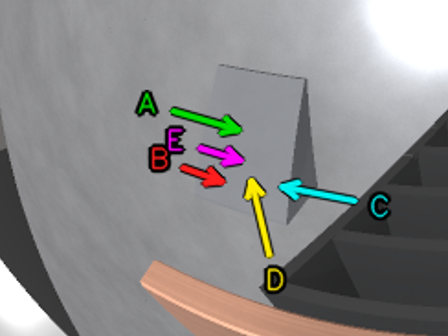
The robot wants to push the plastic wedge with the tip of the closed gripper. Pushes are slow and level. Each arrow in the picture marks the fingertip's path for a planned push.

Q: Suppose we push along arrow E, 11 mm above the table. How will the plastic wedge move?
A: It slides, and turns counterclockwise by about 25° (seen from above).
